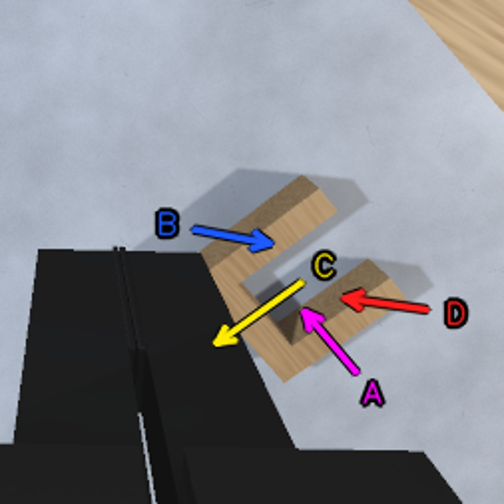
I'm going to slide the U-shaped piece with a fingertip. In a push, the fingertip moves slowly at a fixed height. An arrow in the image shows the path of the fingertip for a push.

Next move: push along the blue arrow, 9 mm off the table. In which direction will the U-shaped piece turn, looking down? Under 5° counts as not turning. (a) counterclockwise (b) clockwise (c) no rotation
b
